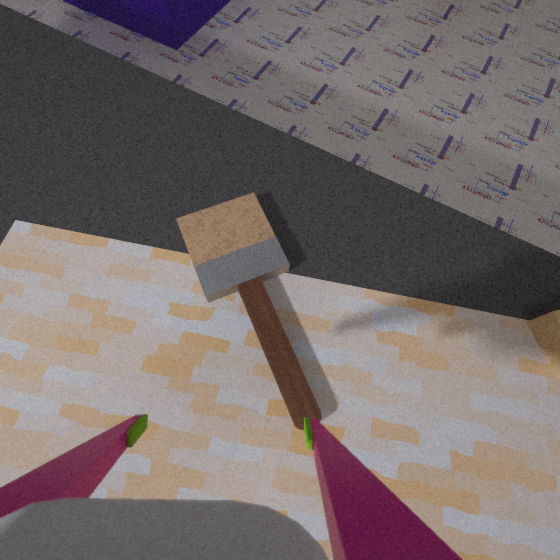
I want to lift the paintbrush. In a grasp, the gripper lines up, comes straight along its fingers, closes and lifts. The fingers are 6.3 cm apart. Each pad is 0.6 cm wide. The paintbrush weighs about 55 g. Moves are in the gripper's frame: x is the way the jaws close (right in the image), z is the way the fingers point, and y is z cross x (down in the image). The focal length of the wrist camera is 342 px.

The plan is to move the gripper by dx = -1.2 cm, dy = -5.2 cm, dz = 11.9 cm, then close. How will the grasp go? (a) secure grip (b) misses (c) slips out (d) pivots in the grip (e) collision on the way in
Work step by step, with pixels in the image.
Open fingertips: (191, 279) and (276, 281)
Their height above the table: 0.5 cm
Way in: clear.
The fingers overlap it by 1.0 cm from their tips.
Width at the pads: 4.9 cm
Once gripped, the pads press on it about 25° from head-on.
Weight: about 55 g
Center of mass: (246, 277)
The pads can hold that.
Answer: a

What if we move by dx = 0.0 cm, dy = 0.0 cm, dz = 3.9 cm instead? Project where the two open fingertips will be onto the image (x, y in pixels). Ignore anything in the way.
(176, 387) and (297, 389)

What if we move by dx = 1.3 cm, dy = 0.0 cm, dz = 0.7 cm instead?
(186, 413) and (333, 416)

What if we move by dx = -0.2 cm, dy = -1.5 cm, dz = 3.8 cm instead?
(171, 359) and (294, 362)

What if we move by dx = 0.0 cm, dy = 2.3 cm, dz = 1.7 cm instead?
(161, 452) and (299, 455)
